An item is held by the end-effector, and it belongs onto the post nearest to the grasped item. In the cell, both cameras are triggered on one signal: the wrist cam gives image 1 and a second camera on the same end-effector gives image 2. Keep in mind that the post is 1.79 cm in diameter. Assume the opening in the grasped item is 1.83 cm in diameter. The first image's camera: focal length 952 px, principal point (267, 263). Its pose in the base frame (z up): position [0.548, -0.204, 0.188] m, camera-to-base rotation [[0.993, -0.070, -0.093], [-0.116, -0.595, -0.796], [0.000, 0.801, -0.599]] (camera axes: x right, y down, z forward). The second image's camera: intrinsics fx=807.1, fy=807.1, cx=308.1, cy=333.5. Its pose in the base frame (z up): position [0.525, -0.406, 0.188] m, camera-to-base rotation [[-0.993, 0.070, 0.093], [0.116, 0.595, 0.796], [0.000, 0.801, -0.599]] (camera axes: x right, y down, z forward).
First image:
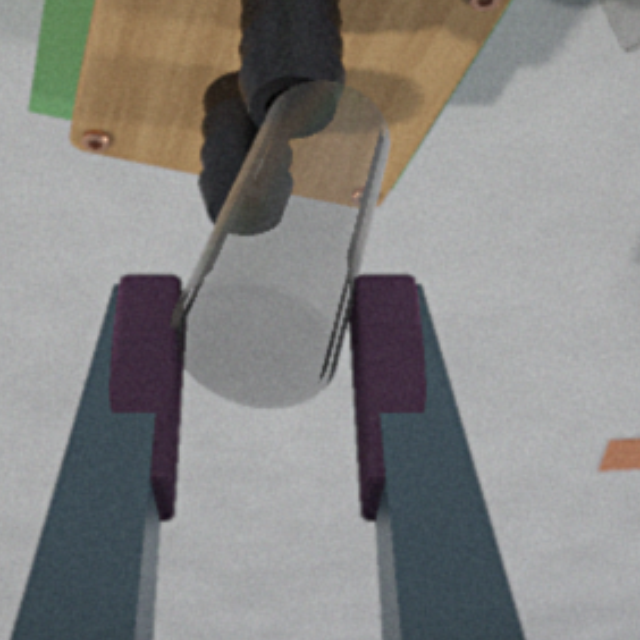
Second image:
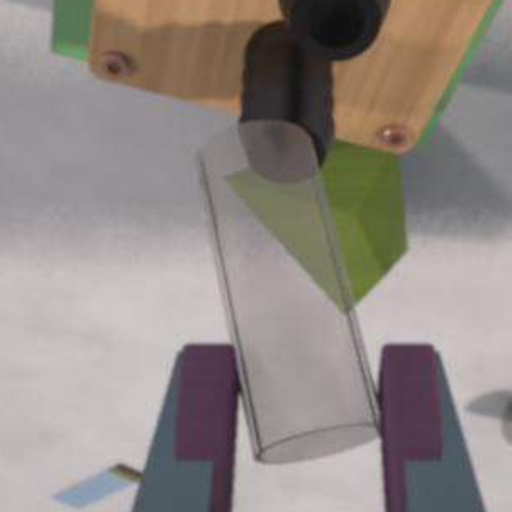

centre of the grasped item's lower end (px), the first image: (326, 138)
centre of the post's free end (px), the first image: (292, 108)
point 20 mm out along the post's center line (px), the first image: (294, 203)
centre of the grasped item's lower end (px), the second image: (253, 155)
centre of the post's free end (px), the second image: (286, 154)
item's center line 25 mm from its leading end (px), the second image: (283, 286)
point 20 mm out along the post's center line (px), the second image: (284, 236)
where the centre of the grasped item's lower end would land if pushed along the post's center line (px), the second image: (254, 141)
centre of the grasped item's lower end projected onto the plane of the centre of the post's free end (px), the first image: (325, 122)
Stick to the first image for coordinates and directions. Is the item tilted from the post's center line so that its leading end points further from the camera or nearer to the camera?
further
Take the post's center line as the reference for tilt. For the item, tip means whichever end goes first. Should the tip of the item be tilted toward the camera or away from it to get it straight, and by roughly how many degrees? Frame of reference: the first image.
Toward the camera, 18°
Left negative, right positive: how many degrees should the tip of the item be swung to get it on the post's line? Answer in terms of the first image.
-11°
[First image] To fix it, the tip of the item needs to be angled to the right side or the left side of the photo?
It needs to be angled to the left side.
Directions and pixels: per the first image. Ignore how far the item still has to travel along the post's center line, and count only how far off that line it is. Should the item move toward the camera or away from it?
toward
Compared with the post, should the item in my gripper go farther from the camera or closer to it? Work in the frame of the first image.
It should go closer to the camera.
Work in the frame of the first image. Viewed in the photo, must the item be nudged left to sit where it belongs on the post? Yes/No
Yes
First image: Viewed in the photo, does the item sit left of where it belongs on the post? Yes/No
No
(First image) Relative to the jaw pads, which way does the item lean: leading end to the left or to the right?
right
